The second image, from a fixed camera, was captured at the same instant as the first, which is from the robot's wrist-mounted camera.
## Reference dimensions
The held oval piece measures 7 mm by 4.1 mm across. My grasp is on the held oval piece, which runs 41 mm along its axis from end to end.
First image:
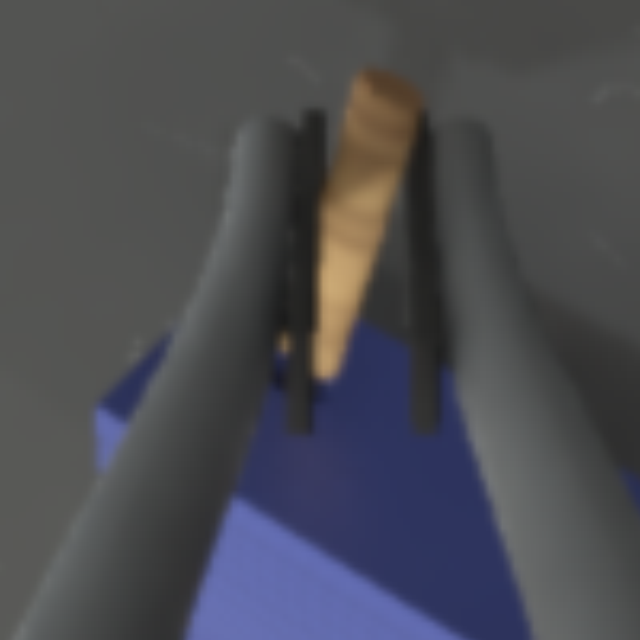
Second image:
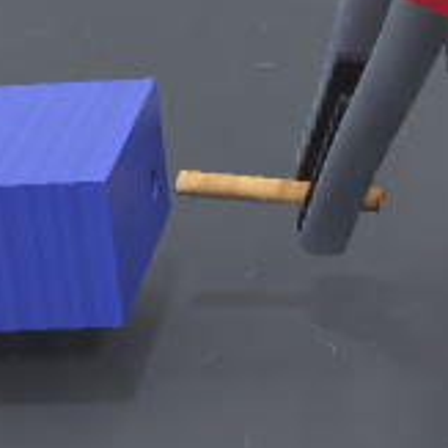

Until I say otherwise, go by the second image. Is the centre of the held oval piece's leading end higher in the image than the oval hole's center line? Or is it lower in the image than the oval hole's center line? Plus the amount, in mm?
0.0 mm

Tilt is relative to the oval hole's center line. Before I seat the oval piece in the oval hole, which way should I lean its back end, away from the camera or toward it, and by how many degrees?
Away from the camera, by 4.0 degrees.

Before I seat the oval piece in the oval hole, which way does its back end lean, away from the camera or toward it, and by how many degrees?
Toward the camera, by 4.0 degrees.

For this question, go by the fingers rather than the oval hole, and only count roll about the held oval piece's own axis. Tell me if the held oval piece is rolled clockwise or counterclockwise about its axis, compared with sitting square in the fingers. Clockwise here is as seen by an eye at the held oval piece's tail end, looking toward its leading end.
Clockwise

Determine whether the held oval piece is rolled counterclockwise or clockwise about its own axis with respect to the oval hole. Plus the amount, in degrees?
Hard to tell from this view: somewhere between 9.0 deg clockwise and 19.0 deg counterclockwise. I'd look again from closer, or from another side.

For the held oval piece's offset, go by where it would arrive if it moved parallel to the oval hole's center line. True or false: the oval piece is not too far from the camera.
True

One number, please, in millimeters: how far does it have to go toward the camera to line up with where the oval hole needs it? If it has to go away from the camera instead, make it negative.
-1.3 mm

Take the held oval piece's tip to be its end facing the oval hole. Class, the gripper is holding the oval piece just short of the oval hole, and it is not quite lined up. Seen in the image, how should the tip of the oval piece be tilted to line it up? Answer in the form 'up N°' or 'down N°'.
down 7.4°
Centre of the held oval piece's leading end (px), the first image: (308, 358)
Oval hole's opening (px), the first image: (299, 378)
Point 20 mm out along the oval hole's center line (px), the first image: (307, 263)
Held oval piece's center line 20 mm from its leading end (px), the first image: (345, 237)
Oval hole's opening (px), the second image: (153, 183)
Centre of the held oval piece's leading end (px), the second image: (178, 182)
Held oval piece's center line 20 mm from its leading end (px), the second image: (276, 191)
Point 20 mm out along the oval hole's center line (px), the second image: (252, 179)
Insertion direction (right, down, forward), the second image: [-0.99, 0.03, 0.10]
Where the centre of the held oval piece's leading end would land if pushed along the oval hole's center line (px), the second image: (152, 183)
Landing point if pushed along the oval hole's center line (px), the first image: (306, 386)

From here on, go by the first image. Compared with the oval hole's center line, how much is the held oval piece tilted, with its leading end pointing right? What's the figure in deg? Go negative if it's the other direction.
-8.3

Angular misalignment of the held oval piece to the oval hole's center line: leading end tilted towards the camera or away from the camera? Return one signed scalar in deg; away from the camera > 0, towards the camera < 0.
-1.4

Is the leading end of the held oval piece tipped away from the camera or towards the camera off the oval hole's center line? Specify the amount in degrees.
1.4 deg towards
